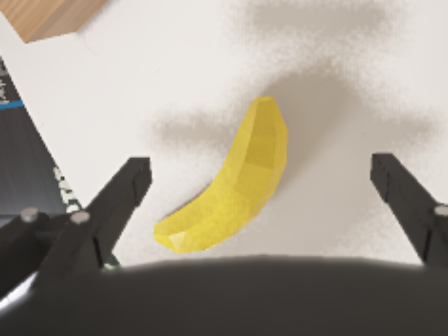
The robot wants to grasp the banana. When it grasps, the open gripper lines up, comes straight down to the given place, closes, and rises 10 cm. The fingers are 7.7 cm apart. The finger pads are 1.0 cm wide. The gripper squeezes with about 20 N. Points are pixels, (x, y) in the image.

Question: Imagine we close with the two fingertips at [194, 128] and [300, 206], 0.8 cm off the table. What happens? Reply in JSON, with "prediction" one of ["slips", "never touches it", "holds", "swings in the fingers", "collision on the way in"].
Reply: {"prediction": "holds"}
